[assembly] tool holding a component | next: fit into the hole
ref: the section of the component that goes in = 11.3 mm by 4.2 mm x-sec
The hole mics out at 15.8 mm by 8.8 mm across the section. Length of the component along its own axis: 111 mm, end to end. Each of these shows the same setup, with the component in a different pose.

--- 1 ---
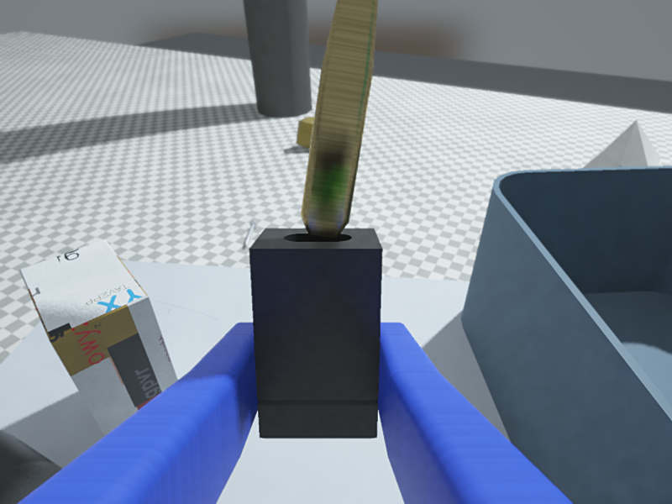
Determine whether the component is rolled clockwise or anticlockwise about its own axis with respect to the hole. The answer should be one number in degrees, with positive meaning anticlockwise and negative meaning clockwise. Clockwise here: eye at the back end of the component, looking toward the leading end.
0.5
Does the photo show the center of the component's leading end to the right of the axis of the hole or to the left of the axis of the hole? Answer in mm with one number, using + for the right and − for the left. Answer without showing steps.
1.0
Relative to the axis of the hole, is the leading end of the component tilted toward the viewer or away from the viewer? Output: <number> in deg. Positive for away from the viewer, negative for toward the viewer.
-6.5
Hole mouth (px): x=317, y=237
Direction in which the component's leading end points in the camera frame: [-0.15, 0.98, 0.14]

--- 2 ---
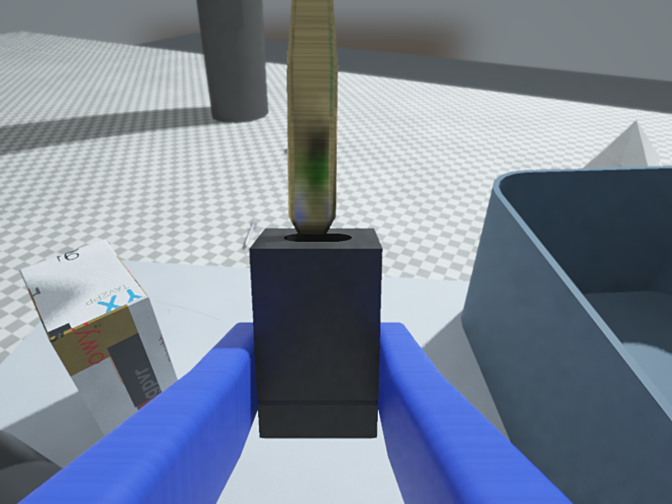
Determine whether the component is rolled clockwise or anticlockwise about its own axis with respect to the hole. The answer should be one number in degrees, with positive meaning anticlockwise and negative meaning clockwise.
0.0
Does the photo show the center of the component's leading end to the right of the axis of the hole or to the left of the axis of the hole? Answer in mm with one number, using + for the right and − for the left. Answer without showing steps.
-1.3
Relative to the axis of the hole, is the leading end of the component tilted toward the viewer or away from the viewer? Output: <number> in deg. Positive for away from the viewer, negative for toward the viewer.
-4.1
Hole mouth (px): x=317, y=237
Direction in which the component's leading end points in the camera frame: [-0.01, 0.98, 0.19]

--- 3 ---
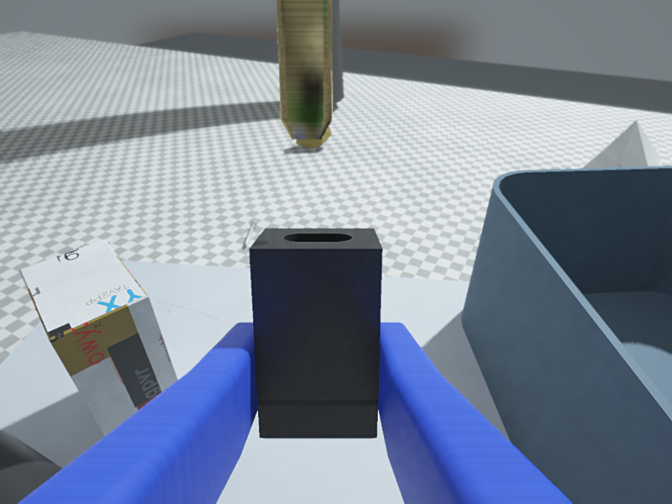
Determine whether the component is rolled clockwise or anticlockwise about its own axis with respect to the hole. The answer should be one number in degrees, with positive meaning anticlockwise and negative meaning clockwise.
0.0
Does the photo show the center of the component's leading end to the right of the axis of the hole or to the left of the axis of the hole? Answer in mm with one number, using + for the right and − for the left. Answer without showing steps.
-2.2
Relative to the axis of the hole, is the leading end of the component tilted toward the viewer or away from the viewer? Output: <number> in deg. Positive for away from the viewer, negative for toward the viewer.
0.0
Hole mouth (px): x=317, y=237
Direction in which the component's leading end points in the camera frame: [0.00, 0.97, 0.26]

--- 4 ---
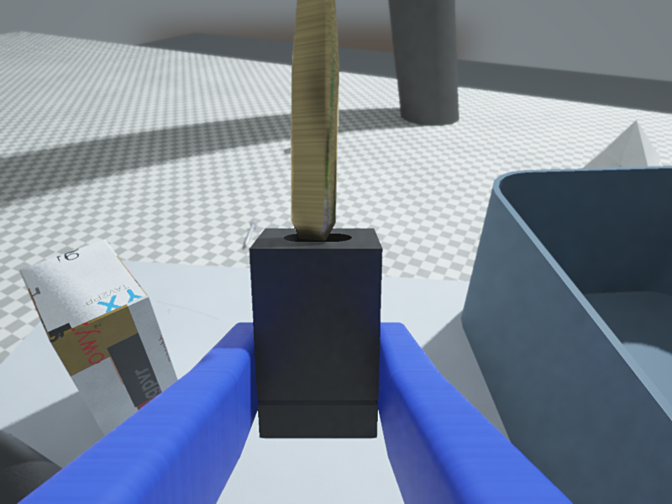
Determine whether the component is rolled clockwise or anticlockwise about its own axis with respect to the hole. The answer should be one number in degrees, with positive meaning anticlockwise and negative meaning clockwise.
-29.6
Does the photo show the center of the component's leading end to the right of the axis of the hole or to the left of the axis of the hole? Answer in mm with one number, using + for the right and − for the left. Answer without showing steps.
-1.2
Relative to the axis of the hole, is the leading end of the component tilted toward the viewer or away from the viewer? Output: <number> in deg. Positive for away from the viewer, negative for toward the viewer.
-5.9
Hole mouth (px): x=317, y=237
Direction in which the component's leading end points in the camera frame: [-0.02, 0.99, 0.16]

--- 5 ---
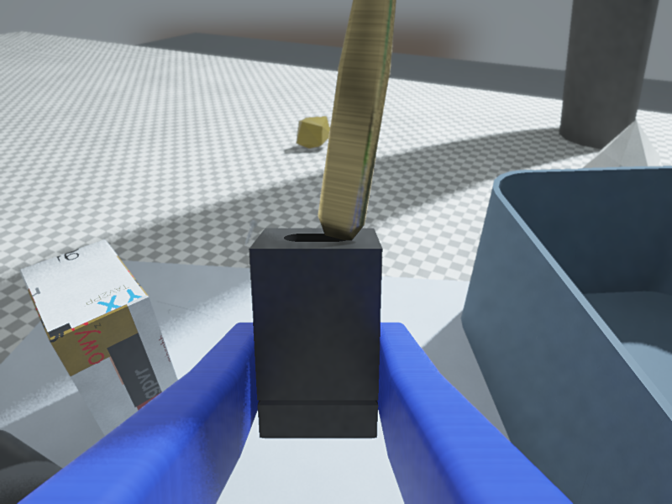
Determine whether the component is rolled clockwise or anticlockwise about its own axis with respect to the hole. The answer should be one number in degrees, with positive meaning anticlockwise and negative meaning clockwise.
-25.5
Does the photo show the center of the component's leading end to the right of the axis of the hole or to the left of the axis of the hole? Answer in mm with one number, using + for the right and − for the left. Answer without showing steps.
4.7
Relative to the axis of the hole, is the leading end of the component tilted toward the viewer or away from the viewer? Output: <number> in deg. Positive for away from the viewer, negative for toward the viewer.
-0.5
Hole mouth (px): x=317, y=237
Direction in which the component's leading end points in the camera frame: [-0.15, 0.96, 0.24]

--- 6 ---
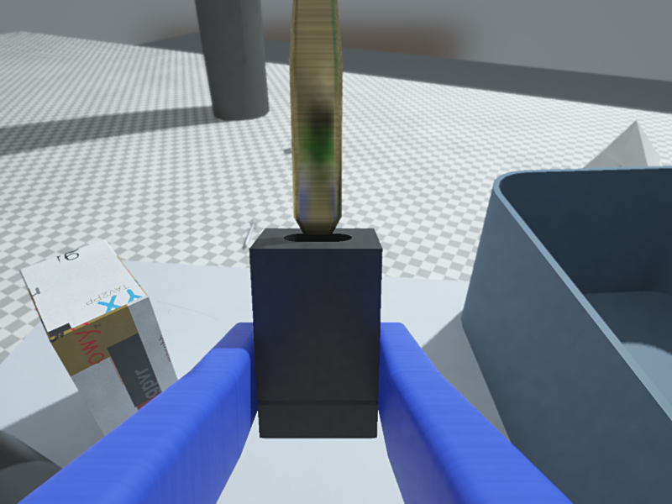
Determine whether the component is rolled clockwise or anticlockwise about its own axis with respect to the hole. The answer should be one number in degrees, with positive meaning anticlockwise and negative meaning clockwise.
0.0
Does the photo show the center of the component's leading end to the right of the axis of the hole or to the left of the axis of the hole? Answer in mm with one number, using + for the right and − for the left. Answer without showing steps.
0.0
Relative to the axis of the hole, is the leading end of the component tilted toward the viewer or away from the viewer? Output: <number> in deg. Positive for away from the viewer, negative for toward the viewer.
0.0
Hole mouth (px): x=317, y=237
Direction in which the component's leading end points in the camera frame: [0.00, 0.97, 0.26]

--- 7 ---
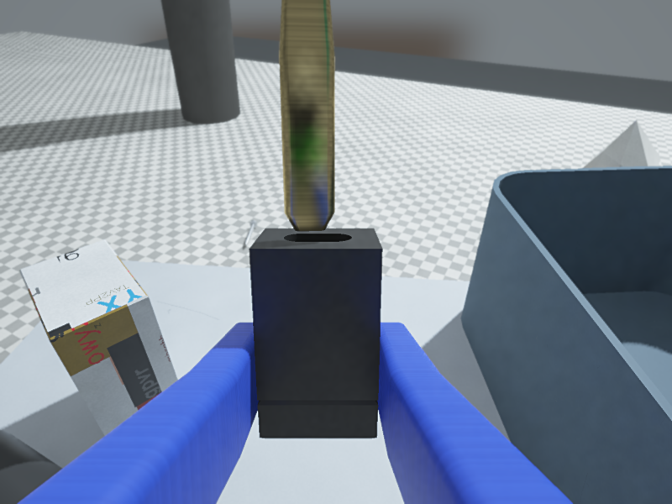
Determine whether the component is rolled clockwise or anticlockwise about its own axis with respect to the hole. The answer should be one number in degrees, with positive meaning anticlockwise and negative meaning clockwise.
6.0
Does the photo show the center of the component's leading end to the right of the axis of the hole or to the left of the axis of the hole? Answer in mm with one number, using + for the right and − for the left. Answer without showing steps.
-1.8
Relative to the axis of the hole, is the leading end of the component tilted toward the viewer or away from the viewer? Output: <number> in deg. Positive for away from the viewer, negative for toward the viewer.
0.0
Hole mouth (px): x=317, y=237
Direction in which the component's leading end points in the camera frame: [0.00, 0.97, 0.26]
